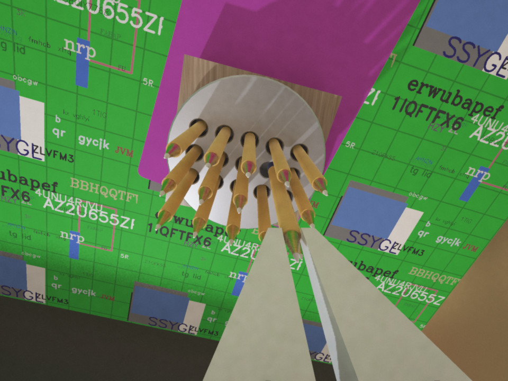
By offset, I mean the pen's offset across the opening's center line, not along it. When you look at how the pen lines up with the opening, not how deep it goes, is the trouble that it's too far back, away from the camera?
No
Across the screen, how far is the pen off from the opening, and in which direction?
5 mm to the right
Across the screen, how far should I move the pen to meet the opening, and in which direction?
5 mm to the left
